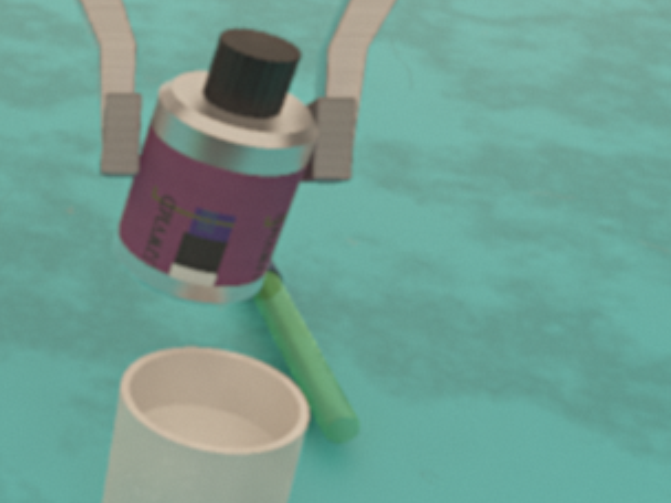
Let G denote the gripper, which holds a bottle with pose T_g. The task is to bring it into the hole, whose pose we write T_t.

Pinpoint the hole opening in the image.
(213, 397)
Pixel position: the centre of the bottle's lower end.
(184, 269)
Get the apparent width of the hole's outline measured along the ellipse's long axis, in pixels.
173
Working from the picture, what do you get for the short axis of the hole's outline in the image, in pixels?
92
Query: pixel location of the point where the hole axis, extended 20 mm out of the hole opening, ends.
(231, 311)
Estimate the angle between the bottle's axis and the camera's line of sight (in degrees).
62
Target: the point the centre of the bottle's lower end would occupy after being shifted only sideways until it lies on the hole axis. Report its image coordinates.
(222, 352)
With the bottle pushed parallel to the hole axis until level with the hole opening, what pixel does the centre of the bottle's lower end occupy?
(176, 312)
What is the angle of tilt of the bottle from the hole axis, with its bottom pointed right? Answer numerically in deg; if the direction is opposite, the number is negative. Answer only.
-7
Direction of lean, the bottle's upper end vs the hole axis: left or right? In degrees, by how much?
7° right
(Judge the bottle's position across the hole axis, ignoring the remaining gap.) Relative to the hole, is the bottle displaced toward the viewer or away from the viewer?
Away from the viewer
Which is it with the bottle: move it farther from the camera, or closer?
Move it closer to the camera, 29.8 mm.
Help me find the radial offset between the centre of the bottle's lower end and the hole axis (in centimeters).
3.16
